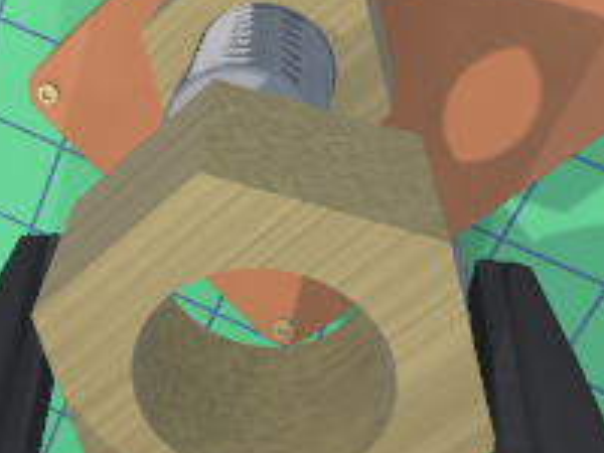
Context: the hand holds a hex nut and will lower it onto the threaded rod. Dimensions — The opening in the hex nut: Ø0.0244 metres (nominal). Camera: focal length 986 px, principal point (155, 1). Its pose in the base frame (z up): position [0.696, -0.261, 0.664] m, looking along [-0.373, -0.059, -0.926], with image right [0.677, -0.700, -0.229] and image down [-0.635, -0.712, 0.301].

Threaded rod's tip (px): (239, 142)
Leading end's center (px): (266, 255)
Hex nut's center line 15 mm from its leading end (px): (263, 343)
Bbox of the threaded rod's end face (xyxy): [165, 72, 315, 209]
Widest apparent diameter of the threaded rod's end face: 152 px
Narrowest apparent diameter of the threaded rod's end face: 134 px
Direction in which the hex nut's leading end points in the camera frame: [0.12, -0.33, 0.94]
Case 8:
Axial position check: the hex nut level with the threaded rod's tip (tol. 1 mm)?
No
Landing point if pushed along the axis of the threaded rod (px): (293, 134)
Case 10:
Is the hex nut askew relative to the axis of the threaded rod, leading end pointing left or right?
Left
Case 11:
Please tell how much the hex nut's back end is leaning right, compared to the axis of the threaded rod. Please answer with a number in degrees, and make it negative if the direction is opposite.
6
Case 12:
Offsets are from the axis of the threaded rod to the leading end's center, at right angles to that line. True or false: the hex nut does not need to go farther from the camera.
False
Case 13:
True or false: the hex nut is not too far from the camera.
True
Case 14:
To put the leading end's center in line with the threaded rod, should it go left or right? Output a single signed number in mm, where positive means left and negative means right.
7
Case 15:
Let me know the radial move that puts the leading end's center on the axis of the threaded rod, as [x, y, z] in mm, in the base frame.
[-6.9, 4.1, 0.0]
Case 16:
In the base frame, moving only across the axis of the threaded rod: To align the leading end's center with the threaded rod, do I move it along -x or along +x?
-x
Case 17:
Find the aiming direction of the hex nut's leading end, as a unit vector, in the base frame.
[-0.06, 0.09, -0.99]
